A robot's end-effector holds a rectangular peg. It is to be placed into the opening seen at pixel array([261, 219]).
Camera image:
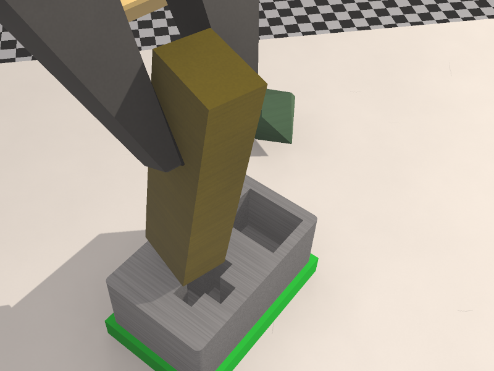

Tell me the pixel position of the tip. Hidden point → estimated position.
(184, 249)
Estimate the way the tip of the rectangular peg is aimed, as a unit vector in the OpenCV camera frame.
[-0.15, 0.60, 0.78]
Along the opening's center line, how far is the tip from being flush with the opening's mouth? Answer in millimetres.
9.3 mm
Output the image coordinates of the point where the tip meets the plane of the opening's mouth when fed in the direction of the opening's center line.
(185, 261)
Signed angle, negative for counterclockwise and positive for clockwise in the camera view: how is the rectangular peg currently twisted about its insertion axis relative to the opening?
14°
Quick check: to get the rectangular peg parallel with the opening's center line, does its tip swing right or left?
right
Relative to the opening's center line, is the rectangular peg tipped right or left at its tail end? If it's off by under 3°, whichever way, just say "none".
right
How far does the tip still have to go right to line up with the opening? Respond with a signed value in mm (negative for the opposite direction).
34.0
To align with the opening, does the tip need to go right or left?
right
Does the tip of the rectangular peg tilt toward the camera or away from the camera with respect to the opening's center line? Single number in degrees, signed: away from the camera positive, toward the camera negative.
4
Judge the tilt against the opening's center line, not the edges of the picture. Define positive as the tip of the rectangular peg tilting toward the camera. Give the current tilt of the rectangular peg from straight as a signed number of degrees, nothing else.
-4
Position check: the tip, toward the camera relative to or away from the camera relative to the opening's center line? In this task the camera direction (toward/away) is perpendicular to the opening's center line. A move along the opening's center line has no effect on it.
toward
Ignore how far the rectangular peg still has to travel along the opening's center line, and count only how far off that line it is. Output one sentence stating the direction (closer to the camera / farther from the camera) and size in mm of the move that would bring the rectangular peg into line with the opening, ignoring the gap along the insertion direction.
Move it 24.5 mm farther from the camera.
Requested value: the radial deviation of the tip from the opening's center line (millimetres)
42.0
